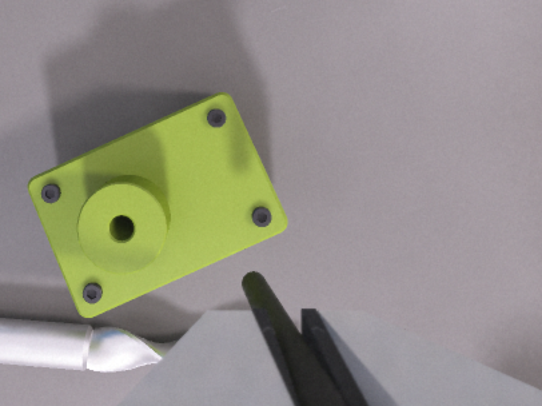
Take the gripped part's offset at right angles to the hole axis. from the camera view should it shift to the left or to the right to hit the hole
to the left
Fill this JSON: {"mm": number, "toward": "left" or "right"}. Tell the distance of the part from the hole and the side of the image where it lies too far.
{"mm": 29, "toward": "right"}
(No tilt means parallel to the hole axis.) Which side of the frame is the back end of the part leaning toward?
Right
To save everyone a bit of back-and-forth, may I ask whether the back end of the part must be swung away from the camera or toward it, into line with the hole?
Away
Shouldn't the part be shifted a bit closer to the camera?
Yes
